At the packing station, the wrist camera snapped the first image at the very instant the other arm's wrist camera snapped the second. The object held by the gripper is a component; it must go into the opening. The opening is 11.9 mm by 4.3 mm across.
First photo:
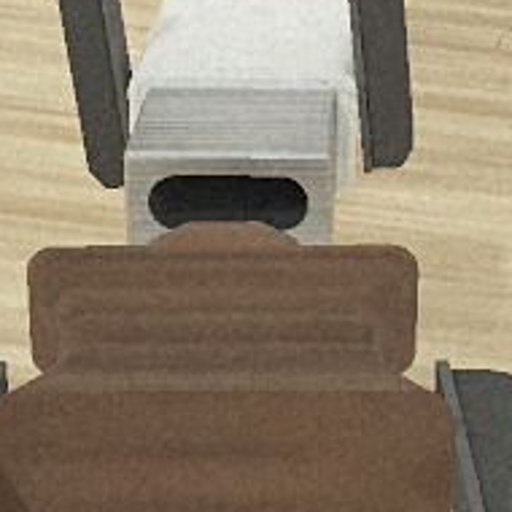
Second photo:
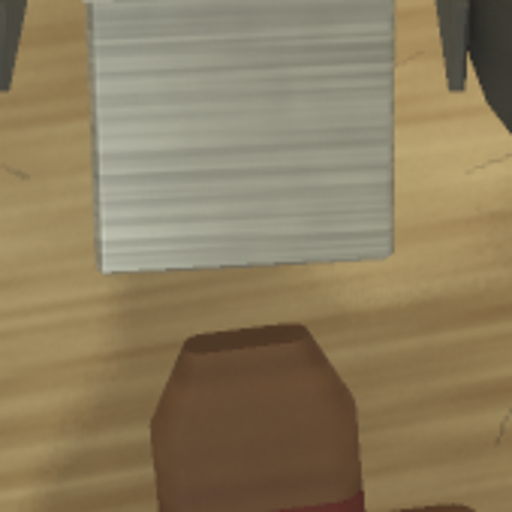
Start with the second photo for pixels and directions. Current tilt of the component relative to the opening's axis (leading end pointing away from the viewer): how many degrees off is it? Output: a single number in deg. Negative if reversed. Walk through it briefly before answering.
Leading end at [245, 338]
10 mm back along its center line: [261, 504]
If it were straight, that would be at [248, 501]
The difference has a component of 3.5 px toward the viewer
At about 10.66 px/mm, that's 3.5 / 10.66 = 0.3 mm
Its back end leans asin(0.3 / 10) = 2° that way, so its leading end points away from the viewer
Answer: 2

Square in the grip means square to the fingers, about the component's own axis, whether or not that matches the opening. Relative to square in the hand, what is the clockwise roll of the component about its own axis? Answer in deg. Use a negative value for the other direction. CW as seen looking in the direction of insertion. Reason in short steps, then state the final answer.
Across its leading end, its midline runs from [183, 346] to [308, 330]
Square in the fingers, that would run from [183, 346] to [308, 330]
So it's rolled about 0°
Answer: 0

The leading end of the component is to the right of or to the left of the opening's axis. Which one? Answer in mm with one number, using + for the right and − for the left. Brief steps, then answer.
Leading end at [245, 338], opening at [240, 235]
Gap along the axis ≈ 6.1 mm
Pushed straight in, it lands at [244, 234]
Its miss has a component of 3.8 px to the right
Scale that way ≈ 18.95 px/mm
Offset = 3.8 / 18.95 = 0.2 mm
Answer: 0.2

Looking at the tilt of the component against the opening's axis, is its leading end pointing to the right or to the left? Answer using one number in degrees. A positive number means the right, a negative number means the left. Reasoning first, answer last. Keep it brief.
Leading end at [245, 338]
10 mm back along its center line: [261, 504]
If it were straight, that would be at [248, 501]
The difference has a component of 12.9 px to the right
At about 18.27 px/mm, that's 12.9 / 18.27 = 0.7 mm
Its back end leans asin(0.7 / 10) = 4° that way, so its leading end points to the left
Answer: -4
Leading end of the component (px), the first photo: [224, 236]
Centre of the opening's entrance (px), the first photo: [228, 203]
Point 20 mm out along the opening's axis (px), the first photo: [205, 314]
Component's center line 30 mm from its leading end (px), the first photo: [220, 415]
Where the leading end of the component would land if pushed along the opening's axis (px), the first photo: [231, 205]
